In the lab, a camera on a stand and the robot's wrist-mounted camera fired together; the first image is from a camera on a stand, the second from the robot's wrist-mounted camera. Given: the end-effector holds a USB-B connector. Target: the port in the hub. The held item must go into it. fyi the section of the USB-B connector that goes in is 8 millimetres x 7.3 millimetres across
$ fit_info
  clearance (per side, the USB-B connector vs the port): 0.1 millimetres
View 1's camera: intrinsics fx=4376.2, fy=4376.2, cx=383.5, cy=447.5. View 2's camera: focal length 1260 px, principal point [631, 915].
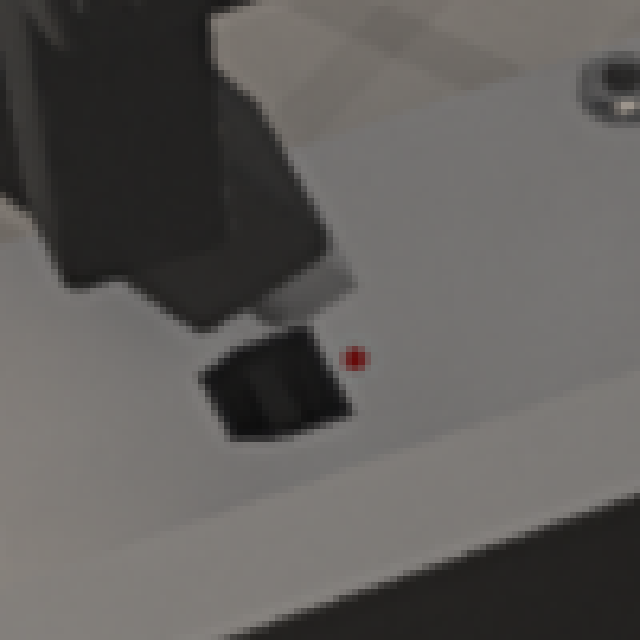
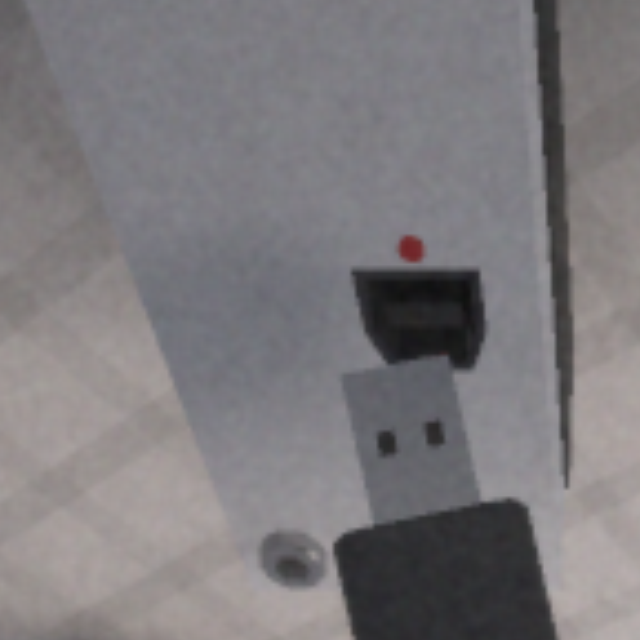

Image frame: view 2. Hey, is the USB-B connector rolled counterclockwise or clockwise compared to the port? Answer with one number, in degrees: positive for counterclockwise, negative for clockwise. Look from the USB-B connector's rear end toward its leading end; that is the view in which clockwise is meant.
0
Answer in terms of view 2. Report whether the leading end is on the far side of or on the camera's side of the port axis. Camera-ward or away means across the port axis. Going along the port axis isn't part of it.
camera's side
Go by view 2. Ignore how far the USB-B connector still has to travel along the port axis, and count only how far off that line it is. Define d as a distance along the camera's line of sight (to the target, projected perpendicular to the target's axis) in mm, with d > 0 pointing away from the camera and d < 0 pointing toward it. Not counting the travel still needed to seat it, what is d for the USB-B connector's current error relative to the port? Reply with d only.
-2.8
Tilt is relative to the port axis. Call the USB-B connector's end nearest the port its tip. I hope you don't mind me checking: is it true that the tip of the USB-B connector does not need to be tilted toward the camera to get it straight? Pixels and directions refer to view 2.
Yes
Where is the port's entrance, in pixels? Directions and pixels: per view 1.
[272, 388]
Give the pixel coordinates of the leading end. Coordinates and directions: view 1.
[296, 270]
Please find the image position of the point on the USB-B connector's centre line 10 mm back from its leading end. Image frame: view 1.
[239, 227]
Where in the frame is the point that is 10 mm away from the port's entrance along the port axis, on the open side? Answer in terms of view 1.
[261, 296]
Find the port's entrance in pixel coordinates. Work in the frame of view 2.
[424, 322]
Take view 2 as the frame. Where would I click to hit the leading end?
[400, 384]
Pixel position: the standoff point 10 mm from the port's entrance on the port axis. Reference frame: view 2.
[414, 408]
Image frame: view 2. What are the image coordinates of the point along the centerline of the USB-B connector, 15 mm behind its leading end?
[443, 577]
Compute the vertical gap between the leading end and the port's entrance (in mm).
10.8 mm
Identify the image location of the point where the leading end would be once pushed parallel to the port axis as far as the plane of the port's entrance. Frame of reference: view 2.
[411, 289]
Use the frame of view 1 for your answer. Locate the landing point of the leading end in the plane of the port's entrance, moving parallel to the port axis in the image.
[307, 370]
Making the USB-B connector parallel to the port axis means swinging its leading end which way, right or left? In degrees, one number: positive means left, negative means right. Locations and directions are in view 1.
21
